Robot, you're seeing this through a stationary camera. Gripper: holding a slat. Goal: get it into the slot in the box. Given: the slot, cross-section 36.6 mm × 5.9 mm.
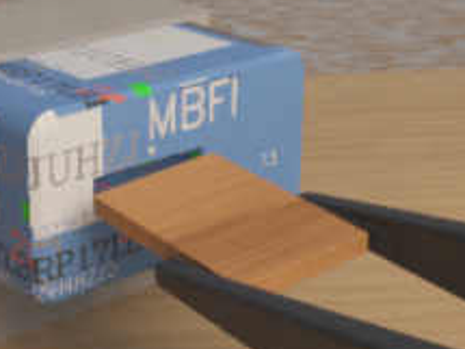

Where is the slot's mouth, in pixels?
[151, 173]

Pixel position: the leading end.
[154, 182]

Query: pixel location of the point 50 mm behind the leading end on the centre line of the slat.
[285, 258]

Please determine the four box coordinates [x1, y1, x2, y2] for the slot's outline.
[94, 147, 203, 202]

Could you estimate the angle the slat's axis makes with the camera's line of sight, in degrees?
41 deg

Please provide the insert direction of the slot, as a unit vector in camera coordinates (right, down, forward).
[-0.67, -0.26, 0.69]

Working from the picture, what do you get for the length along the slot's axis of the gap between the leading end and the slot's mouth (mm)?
10.1 mm

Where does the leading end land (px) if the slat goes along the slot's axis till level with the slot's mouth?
[128, 171]

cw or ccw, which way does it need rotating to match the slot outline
cw

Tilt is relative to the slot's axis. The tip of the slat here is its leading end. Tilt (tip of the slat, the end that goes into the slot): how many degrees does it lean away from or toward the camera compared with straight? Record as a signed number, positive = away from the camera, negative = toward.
4°

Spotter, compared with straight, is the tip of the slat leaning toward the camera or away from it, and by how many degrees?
Away from the camera, 4°

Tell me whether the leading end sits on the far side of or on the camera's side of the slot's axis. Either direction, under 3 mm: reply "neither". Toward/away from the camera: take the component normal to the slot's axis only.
camera's side

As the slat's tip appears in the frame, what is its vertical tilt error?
Tip tilted up
